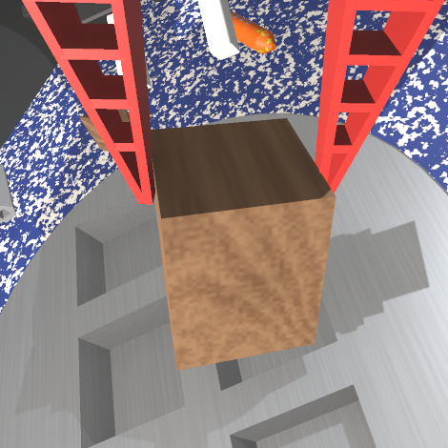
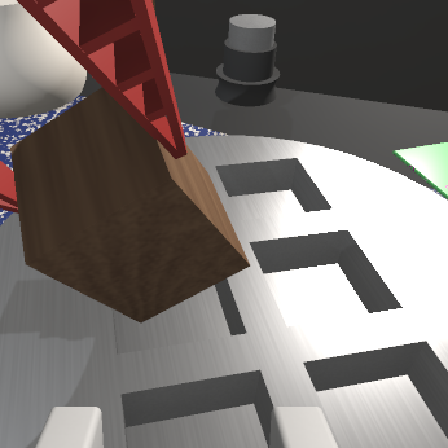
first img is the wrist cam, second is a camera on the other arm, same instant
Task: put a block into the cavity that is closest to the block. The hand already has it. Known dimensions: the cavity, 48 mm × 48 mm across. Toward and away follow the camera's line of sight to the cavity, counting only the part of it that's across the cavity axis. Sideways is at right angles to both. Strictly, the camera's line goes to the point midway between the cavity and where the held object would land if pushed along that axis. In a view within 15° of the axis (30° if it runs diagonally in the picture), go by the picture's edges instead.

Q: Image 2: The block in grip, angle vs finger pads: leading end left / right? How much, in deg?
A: 0°
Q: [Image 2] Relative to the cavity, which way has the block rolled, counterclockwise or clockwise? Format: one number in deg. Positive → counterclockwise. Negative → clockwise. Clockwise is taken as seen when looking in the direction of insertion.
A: 3
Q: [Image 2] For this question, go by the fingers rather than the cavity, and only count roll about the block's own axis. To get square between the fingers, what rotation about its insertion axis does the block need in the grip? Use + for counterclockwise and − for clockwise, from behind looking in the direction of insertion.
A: -12°
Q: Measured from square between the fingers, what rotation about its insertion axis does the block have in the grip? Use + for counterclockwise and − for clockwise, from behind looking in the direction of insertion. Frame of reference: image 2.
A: 12°
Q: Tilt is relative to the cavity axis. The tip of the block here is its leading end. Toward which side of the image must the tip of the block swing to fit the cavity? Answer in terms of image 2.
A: Left
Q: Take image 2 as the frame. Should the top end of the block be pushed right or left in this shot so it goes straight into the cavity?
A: Right.
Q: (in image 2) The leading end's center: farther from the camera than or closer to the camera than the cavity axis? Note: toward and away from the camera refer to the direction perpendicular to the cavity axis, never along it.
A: Farther
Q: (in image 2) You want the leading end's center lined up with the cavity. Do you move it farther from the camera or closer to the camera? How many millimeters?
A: 5.6 mm closer
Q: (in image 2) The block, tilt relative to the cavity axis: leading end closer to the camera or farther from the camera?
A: Farther
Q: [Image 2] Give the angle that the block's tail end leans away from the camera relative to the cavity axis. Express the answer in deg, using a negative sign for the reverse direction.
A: -22
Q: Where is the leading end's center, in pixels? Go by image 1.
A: (233, 304)
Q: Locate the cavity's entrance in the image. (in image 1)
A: (261, 307)
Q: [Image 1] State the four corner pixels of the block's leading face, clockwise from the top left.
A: (163, 270), (277, 253), (314, 343), (176, 370)
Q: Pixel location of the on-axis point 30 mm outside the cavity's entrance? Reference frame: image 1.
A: (226, 280)
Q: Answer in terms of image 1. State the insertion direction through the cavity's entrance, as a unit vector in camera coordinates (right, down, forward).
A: [0.40, 0.49, 0.77]
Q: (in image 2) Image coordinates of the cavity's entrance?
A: (171, 294)
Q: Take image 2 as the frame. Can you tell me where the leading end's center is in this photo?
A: (176, 244)
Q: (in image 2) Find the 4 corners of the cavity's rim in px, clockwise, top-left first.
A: (107, 260), (215, 246), (247, 333), (116, 354)
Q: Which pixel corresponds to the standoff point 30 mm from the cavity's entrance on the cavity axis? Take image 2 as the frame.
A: (171, 238)
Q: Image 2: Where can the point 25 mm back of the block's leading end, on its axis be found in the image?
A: (143, 215)
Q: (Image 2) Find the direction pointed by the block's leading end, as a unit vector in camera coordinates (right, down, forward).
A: [0.43, 0.42, 0.80]
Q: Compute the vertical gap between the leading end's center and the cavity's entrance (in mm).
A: 21.8
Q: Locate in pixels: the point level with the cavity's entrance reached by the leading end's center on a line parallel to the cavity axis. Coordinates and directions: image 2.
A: (176, 284)
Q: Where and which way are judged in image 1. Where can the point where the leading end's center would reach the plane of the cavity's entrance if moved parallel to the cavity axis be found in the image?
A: (258, 322)
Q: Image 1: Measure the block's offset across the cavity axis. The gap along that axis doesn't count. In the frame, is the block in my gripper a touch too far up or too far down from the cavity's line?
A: down
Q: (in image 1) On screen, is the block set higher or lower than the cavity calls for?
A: lower
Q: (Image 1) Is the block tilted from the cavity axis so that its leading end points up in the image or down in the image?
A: Down
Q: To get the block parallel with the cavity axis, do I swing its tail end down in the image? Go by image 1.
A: Yes
